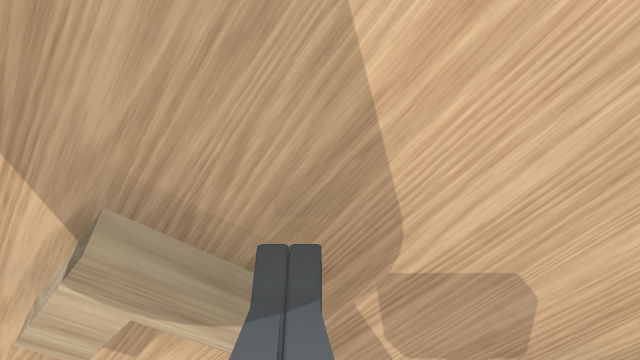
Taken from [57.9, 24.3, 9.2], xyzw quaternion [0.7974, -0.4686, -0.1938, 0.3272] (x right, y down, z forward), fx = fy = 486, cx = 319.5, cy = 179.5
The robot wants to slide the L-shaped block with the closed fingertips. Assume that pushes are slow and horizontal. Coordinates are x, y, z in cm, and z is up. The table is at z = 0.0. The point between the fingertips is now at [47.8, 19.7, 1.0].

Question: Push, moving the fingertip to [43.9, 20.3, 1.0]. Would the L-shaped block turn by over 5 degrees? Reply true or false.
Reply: true
